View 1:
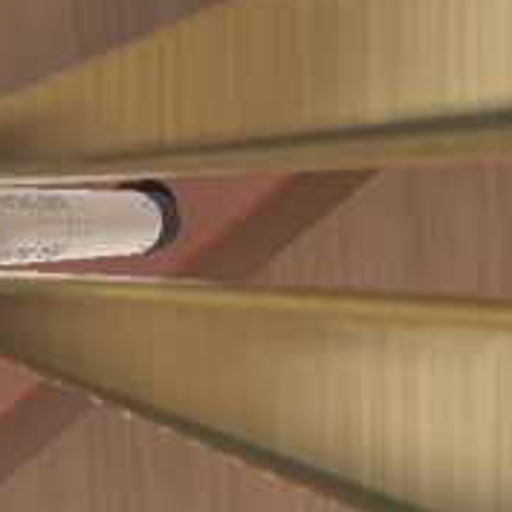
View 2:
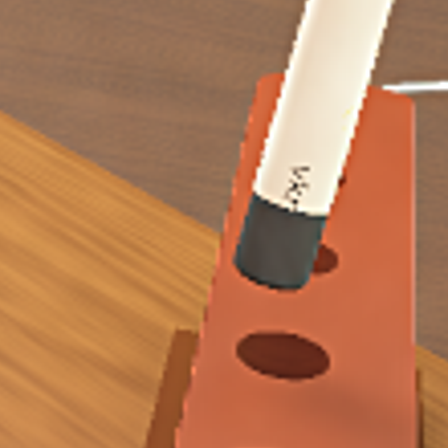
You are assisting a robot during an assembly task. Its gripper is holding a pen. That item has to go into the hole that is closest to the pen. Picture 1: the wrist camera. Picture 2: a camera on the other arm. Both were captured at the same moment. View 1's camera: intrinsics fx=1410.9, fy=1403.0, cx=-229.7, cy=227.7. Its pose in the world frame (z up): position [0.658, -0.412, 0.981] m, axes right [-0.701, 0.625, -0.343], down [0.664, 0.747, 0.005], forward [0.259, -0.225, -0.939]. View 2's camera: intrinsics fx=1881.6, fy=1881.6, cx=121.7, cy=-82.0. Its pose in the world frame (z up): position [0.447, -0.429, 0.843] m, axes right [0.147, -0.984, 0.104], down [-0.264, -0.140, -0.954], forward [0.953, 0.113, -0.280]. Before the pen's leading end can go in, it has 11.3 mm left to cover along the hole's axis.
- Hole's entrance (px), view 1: (141, 211)
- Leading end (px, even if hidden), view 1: (152, 222)
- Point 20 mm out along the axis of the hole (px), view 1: (129, 210)
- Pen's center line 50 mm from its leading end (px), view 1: (41, 225)
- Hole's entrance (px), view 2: (283, 355)
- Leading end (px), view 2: (268, 278)
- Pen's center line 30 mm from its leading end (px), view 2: (331, 63)
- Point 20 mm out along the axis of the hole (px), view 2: (302, 219)
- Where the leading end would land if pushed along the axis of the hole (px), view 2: (257, 354)
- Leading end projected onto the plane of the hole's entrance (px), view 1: (157, 222)

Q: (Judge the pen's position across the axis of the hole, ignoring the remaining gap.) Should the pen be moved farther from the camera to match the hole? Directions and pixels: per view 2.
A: Yes

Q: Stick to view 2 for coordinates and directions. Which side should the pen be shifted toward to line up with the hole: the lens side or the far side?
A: the far side

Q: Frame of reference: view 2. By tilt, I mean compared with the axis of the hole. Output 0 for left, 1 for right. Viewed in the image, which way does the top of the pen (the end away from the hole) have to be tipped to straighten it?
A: 0

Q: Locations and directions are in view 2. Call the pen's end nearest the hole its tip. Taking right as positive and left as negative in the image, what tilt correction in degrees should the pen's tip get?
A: 8°

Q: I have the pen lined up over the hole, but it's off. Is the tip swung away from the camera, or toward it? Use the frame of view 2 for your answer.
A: Toward the camera.

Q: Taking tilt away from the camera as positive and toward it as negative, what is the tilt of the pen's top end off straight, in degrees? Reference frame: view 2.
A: +10°
